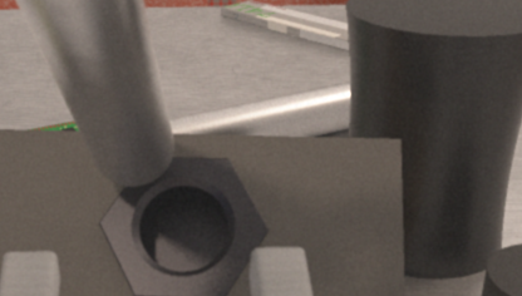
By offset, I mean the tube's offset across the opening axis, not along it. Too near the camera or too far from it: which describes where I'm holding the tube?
Too far from it.

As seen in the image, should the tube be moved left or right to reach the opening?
Right

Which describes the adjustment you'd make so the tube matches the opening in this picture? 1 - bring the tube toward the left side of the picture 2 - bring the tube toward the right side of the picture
2

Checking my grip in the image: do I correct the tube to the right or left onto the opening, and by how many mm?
Right, 6.8 mm
